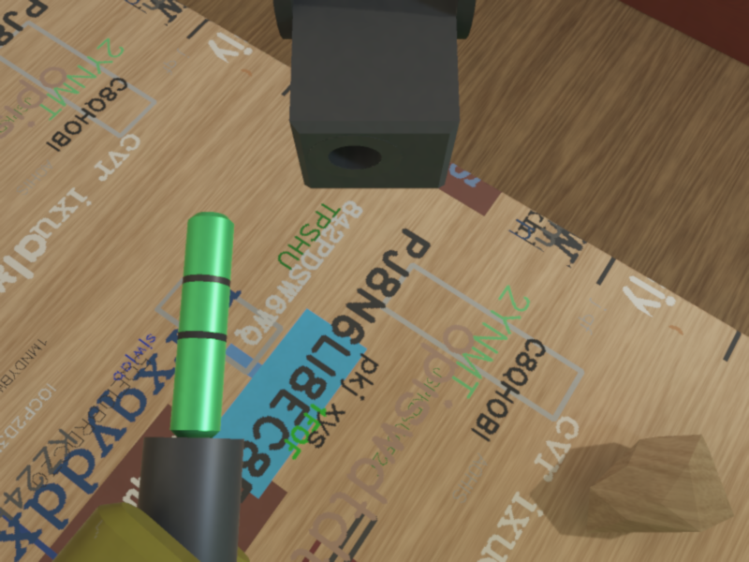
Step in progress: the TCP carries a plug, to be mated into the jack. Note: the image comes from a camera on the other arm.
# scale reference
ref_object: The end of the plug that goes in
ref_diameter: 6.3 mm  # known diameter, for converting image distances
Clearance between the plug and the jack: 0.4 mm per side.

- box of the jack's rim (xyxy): [328, 145, 381, 169]
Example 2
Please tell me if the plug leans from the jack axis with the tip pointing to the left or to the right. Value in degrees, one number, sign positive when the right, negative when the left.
1
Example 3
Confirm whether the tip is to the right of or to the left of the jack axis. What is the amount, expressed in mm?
left, 19 mm
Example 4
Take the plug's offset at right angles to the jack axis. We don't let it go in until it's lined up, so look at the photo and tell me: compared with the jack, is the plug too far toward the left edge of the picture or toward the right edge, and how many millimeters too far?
Toward the left edge, 19 mm
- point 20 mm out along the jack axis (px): (353, 305)
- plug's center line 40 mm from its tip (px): (188, 519)
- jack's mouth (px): (354, 157)
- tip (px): (211, 216)
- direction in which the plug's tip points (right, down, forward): [0.02, -0.97, 0.23]
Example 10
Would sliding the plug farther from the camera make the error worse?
Yes
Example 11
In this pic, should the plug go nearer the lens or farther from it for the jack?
Nearer
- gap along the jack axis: 5 mm
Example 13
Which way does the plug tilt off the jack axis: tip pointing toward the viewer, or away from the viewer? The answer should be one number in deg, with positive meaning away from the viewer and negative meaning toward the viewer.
-3
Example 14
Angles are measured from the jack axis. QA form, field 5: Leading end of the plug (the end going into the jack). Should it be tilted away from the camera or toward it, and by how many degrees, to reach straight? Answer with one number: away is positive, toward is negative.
3°
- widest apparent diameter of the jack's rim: 54 px
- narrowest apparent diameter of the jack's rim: 24 px
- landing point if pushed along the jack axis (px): (214, 180)
